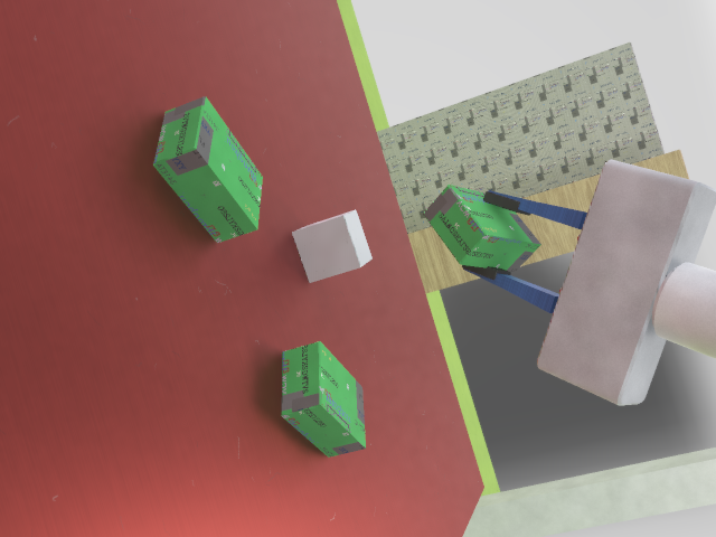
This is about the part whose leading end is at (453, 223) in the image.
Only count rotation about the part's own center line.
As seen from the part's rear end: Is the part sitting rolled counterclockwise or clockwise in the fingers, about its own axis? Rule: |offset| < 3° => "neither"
counterclockwise
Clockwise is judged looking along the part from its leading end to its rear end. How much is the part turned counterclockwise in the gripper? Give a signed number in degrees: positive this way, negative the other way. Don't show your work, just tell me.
-29.0
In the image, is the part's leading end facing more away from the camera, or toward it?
toward
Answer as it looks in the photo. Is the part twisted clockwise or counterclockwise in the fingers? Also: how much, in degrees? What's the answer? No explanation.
clockwise, 29.0°
